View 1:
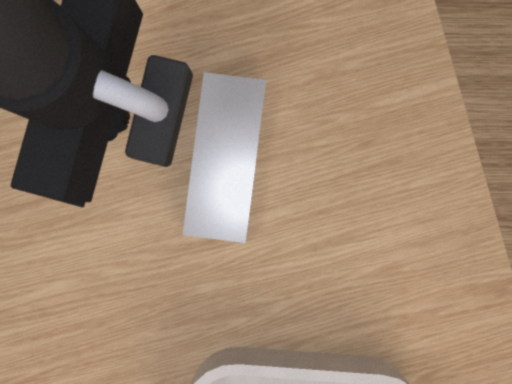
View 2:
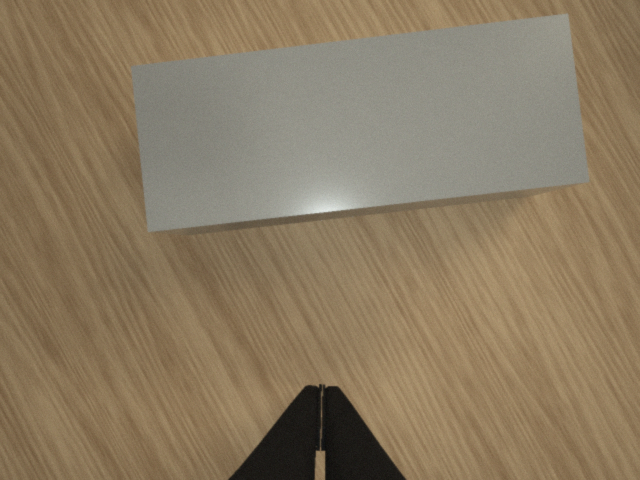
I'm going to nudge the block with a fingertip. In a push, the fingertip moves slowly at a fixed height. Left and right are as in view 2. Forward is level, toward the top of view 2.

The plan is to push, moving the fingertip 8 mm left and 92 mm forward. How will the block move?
It slides, and turns clockwise by about 30° (seen from above).
